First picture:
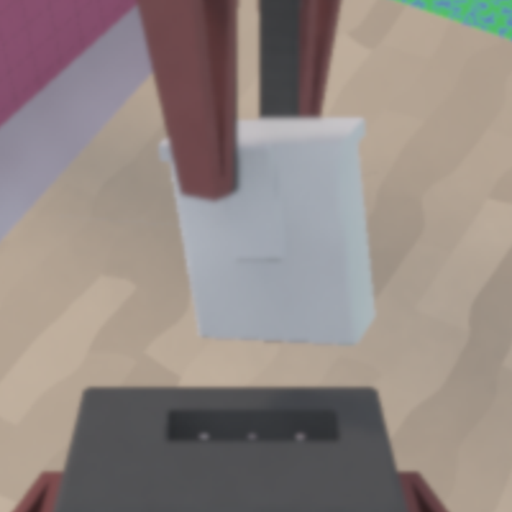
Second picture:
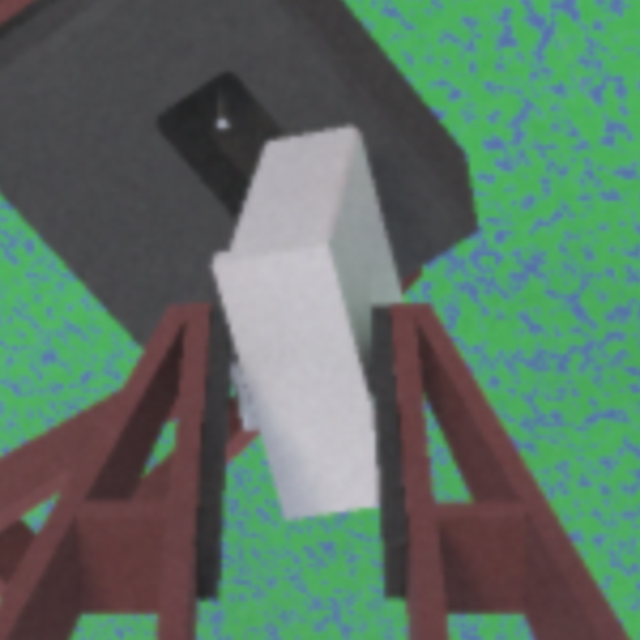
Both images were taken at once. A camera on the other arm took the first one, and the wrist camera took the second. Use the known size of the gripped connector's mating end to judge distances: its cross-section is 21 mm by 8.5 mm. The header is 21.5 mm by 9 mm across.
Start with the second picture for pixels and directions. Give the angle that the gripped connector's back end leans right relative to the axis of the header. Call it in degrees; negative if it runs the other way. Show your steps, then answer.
Leading end at (339, 241)
20 mm back along its center line: (314, 351)
If it were straight, that would be at (345, 369)
The difference has a component of 31.5 px left
At about 12.72 px/mm, that's 31.5 / 12.72 = 2.5 mm
Its back end leans asin(2.5 / 20) = 7° that way, so its leading end points right
=> -7
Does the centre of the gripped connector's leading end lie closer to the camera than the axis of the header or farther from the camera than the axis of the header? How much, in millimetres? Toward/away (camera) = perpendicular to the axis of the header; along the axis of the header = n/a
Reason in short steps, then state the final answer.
The second picture: leading end at (339, 241), header at (261, 178)
The first picture: leading end at (286, 327), header at (252, 425)
Let g be the gap along the axis, d the offset away from the second picture's camera, and s the offset to the right in the second picture
s ≈ 6.8 mm
In the second picture it looks 5.4 mm out along the axis: 0.48 g + 0.88 d - 0.03 s = 5.4
In the first picture it looks 12.2 mm out along the axis: 0.89 g - 0.25 d + 0.37 s = 12.2
Solving: g = 11.0 mm, d = 0.4 mm
=> 0.4 mm farther
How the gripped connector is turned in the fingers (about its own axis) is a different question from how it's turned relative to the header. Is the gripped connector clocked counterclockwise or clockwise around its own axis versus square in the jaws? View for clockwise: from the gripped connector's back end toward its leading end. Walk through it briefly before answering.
Across its leading end, its midline runs from (292, 250) to (386, 233)
Square in the fingers, that would run from (290, 239) to (388, 244)
So it's rolled about 14° counterclockwise
=> Counterclockwise
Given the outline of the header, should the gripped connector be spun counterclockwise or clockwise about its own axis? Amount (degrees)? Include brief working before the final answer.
Across its leading end, its midline runs from (292, 250) to (386, 233)
Matched to the header, that would run from (300, 265) to (378, 217)
So it's rolled about 22° clockwise
=> 22° counterclockwise
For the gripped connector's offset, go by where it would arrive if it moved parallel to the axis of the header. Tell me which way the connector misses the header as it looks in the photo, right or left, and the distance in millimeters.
Right, 6.8 millimeters
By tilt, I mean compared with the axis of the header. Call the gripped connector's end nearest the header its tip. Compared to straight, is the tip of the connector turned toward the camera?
No
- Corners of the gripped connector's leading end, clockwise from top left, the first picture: (222, 309), (376, 316), (357, 347), (197, 338)
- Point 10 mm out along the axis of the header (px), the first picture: (252, 351)
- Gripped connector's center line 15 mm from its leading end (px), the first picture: (271, 215)
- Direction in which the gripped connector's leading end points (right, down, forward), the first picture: [0.14, 0.89, 0.43]
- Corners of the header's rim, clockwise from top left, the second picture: (150, 120), (229, 66), (370, 235), (291, 285)
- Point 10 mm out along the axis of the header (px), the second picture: (260, 233)
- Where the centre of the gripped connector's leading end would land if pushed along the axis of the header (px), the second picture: (336, 181)
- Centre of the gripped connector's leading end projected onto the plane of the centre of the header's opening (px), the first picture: (285, 406)
